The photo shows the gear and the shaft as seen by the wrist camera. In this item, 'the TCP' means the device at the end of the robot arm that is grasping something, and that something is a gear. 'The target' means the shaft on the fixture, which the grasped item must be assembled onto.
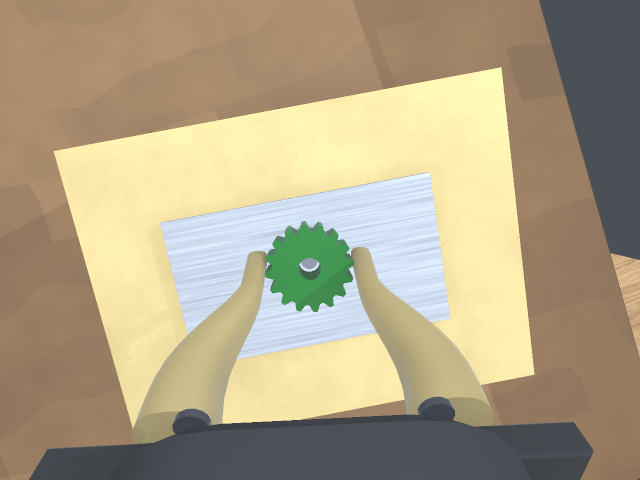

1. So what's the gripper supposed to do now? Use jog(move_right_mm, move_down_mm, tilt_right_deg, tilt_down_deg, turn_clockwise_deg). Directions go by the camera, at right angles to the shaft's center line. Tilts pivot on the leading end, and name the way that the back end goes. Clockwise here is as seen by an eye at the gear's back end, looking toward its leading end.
jog(0.0, 0.0, 0, 0, 0)
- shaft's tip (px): (309, 261)
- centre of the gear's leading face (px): (309, 261)
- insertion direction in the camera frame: [-0.03, -0.15, 0.99]
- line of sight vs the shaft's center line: 12°
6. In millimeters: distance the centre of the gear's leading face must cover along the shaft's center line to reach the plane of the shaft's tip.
Unclear when looking along the axis: probably 0 to 10 mm. A look from the side would help.
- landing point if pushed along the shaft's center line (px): (309, 261)
